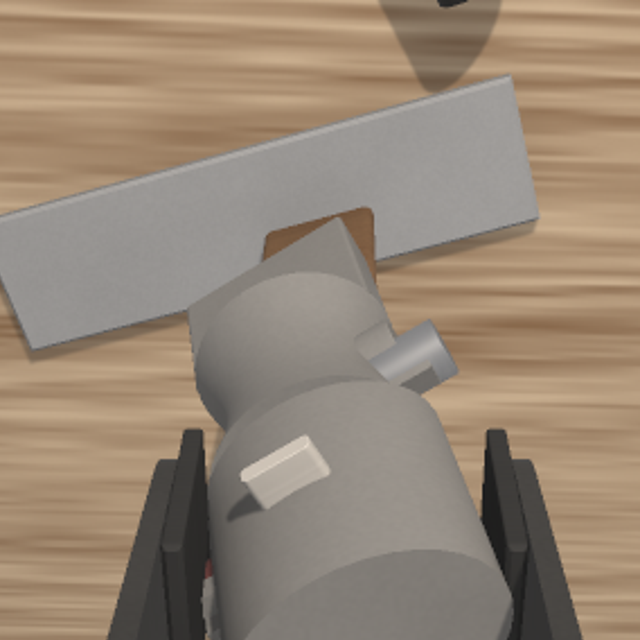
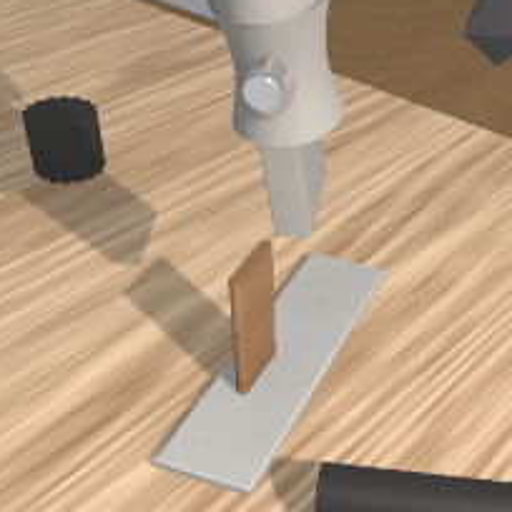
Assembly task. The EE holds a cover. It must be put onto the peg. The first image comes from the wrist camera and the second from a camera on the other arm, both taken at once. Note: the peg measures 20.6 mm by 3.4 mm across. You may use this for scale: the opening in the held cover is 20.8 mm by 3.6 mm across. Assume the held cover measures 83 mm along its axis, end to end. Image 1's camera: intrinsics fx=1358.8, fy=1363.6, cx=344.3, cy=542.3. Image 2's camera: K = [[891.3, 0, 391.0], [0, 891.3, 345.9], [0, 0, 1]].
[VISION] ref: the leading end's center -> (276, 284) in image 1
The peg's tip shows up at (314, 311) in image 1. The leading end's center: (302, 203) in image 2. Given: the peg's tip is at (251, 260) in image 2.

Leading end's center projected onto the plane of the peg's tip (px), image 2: (302, 269)
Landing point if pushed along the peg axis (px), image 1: (281, 235)
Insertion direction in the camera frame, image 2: [-0.06, 0.76, 0.65]
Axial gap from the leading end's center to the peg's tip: 19.3 mm
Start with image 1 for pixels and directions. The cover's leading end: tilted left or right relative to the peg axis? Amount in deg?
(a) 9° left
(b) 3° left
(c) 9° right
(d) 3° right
a
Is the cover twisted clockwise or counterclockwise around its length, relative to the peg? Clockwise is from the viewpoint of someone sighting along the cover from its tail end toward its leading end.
Counterclockwise
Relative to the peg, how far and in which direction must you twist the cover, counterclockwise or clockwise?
Twist it 14° clockwise.
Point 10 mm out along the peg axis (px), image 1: (313, 337)
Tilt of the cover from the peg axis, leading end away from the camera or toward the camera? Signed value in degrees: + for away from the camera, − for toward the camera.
-1
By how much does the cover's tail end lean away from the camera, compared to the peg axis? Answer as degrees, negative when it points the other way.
1
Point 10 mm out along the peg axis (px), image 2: (249, 226)
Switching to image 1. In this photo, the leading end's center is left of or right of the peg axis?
Left
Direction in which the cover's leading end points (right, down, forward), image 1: [-0.15, -0.57, 0.81]
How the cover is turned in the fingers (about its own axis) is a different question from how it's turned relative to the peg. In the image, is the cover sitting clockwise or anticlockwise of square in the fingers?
anticlockwise
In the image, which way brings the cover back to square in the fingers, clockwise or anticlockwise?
clockwise
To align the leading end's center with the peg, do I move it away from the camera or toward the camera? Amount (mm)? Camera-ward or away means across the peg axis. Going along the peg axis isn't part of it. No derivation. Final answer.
12.0 mm away
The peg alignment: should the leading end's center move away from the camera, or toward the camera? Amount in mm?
12.0 mm away
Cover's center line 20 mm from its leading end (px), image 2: (291, 129)
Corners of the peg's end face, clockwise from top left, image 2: (262, 238), (274, 241), (239, 283), (226, 280)
